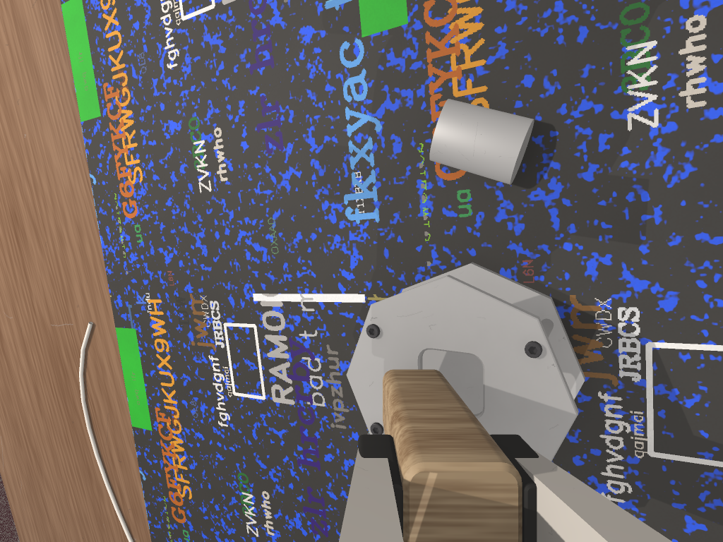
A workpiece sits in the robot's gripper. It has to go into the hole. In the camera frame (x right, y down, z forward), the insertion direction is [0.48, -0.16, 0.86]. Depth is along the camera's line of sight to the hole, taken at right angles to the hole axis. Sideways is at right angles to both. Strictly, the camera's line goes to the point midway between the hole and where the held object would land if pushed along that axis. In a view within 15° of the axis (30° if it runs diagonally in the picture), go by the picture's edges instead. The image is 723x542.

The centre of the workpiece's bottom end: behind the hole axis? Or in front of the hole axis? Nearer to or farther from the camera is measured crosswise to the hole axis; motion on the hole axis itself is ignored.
Behind
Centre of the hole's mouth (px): [450, 383]
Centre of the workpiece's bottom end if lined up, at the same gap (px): [444, 390]
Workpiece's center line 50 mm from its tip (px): [433, 449]
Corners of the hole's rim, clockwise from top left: [419, 348], [482, 356], [482, 420], [420, 408]
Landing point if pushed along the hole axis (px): [419, 392]

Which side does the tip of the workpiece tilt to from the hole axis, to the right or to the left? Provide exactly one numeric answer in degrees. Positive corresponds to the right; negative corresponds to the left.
-16
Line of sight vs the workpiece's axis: 16°
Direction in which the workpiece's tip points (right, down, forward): [0.00, 0.00, 1.00]
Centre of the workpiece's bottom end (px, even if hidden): [413, 399]
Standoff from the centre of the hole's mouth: 6.4 mm
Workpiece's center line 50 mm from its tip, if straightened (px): [345, 467]

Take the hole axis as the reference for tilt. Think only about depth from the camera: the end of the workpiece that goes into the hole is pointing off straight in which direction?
Away from the camera
